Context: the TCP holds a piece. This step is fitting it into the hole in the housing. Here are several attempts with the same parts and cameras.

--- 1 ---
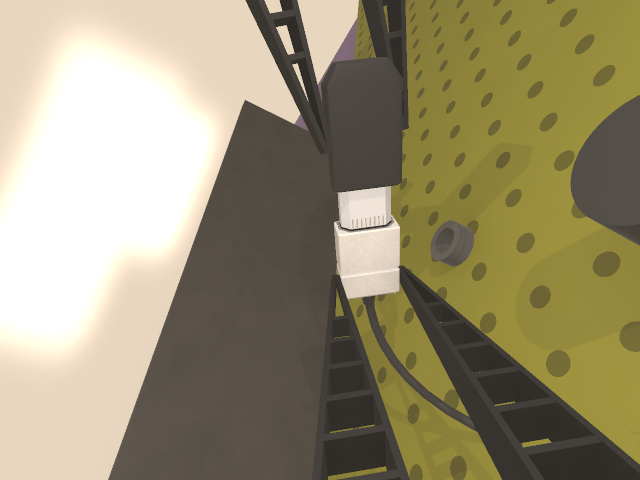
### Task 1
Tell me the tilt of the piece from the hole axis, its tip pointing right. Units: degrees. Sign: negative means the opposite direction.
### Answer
0
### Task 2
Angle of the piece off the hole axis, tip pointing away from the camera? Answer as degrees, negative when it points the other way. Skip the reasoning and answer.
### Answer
-1
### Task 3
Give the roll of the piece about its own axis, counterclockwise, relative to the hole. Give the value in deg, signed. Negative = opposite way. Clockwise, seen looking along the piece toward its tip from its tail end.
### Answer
0
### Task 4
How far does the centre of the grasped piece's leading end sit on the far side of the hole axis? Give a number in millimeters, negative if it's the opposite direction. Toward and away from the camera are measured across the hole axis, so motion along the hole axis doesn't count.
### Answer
0.0
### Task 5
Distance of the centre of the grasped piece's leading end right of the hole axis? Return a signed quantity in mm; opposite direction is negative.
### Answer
0.0
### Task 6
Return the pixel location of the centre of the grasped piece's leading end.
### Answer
(366, 223)
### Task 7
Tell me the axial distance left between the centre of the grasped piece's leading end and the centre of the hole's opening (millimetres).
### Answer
0.4

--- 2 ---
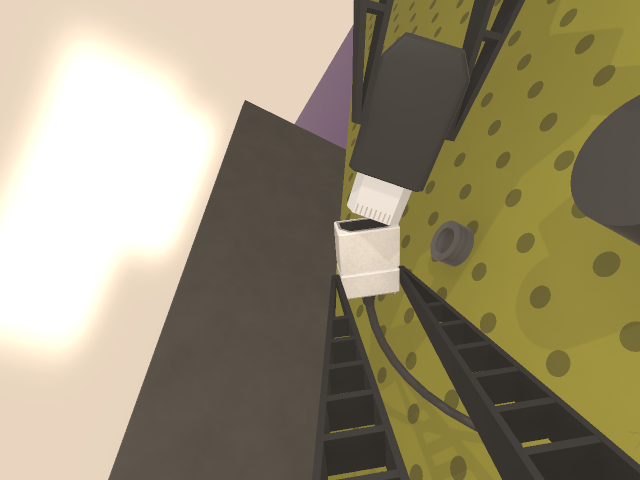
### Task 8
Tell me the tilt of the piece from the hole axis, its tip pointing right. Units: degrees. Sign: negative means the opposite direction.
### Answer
-18
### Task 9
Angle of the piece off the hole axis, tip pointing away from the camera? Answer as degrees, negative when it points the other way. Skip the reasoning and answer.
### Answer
6
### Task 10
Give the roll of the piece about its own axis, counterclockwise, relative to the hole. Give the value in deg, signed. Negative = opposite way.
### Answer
-23
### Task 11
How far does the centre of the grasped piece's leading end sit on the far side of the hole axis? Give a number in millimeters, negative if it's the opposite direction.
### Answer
-8.2
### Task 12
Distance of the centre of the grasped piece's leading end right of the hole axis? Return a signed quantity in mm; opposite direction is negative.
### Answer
2.3
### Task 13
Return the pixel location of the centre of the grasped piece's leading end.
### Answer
(372, 214)
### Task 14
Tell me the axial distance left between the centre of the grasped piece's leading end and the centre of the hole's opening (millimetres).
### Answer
7.9

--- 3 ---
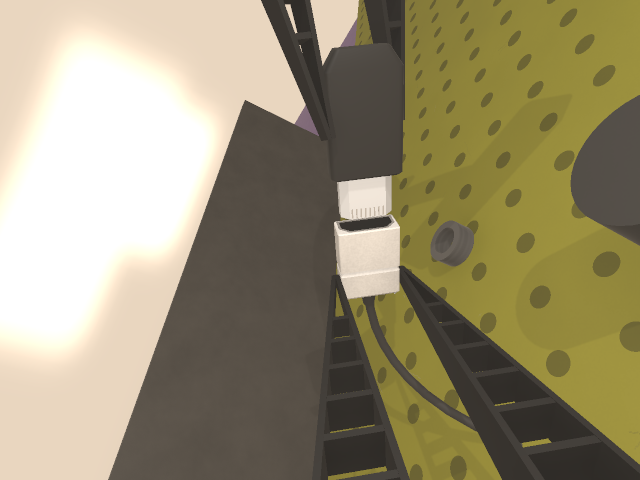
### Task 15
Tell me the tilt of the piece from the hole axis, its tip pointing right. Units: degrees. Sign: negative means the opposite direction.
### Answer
0
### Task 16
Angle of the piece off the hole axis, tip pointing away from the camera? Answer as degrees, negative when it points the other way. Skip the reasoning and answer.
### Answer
0
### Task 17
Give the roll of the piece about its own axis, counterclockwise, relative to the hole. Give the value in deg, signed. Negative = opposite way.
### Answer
0
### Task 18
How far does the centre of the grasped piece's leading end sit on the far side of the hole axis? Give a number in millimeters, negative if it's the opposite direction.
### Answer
-0.1
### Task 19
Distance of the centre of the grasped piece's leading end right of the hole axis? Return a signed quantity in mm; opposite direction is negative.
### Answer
0.0
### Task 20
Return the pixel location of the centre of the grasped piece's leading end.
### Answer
(365, 213)
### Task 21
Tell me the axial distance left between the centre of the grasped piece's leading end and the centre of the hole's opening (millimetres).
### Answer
4.4

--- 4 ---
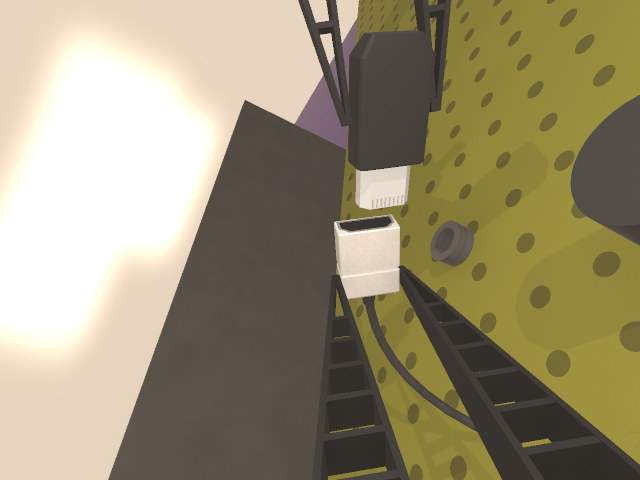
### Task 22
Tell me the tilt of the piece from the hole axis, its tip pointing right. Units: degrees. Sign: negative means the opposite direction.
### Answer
-4
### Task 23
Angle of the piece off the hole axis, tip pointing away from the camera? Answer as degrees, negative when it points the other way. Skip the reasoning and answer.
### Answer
1
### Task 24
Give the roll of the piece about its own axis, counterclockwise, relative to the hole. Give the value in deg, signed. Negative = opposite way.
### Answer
9
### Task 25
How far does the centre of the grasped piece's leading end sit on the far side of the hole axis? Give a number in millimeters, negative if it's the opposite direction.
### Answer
1.7
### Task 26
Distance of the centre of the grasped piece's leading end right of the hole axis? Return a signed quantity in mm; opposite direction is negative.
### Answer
6.3
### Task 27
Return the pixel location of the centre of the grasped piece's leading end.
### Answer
(383, 203)
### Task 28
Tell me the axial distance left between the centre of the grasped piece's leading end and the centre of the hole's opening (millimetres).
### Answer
7.4

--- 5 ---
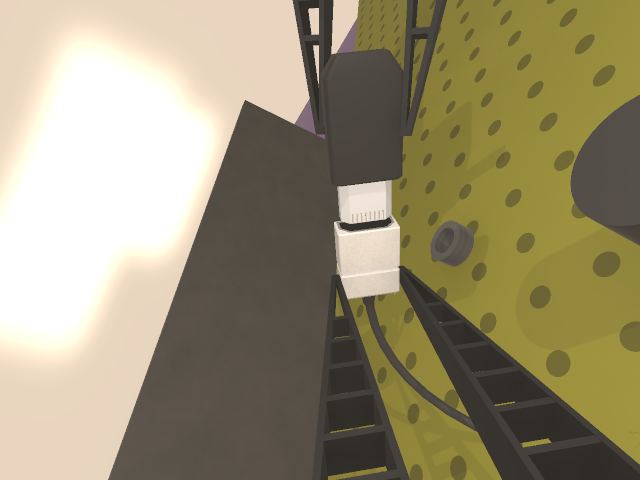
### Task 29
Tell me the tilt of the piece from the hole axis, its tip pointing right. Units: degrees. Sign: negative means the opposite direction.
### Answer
0
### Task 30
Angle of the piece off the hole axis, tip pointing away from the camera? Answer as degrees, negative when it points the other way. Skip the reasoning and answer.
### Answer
0
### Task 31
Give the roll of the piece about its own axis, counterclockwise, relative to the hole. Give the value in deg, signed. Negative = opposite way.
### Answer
0
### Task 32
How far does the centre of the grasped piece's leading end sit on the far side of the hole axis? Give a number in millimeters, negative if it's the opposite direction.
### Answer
-0.2
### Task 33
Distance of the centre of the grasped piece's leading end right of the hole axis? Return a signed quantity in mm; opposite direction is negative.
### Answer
0.1
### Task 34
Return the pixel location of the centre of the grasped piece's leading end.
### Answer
(366, 217)
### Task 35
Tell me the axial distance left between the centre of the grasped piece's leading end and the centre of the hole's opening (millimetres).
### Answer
2.7

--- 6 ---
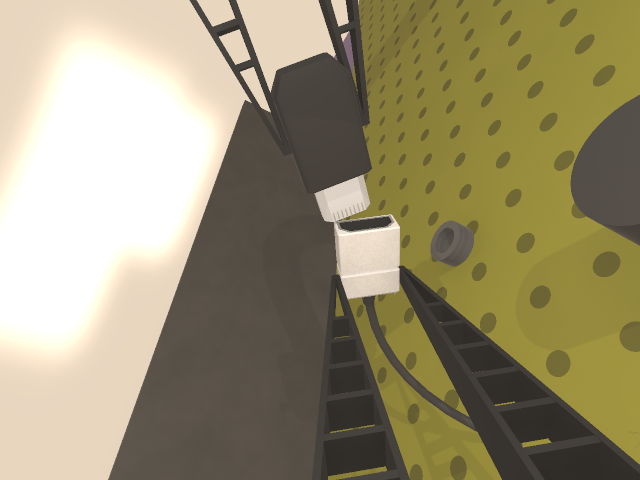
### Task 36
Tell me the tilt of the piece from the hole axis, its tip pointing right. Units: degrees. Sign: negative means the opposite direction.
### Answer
11
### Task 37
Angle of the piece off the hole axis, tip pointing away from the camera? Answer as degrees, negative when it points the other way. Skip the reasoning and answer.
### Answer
9
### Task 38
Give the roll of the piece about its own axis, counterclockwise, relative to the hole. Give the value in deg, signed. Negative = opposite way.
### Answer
6
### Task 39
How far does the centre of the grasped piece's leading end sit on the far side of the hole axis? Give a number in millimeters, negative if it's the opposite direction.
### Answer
5.5
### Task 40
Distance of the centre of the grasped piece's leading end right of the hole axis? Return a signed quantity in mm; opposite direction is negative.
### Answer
-6.9
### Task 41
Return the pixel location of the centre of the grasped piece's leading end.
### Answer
(347, 211)
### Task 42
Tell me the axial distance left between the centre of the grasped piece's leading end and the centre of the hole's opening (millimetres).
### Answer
2.9

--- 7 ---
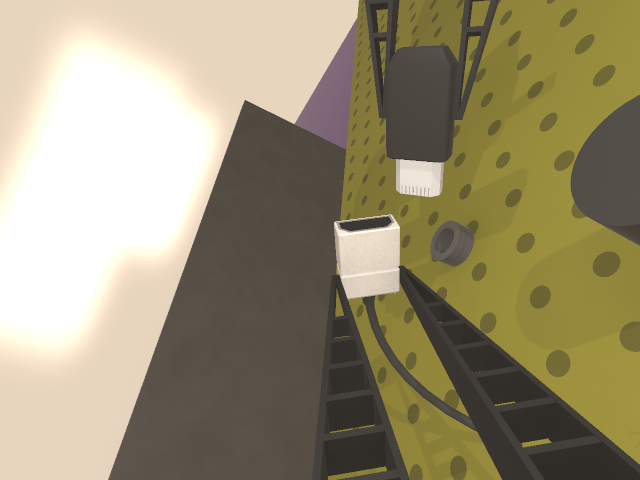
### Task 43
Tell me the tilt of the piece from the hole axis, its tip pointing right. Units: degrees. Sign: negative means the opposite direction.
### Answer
0
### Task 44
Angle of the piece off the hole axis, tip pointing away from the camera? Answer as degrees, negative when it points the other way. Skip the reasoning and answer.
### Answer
0
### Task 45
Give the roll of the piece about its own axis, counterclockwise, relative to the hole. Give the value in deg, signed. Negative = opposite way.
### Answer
-36
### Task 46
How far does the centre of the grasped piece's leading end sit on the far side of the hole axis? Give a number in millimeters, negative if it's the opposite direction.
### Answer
28.8
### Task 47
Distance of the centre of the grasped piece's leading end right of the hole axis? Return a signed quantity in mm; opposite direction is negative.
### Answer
19.9
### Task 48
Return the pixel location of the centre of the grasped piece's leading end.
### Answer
(417, 192)
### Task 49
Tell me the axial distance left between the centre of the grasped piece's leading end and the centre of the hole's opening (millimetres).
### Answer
0.1
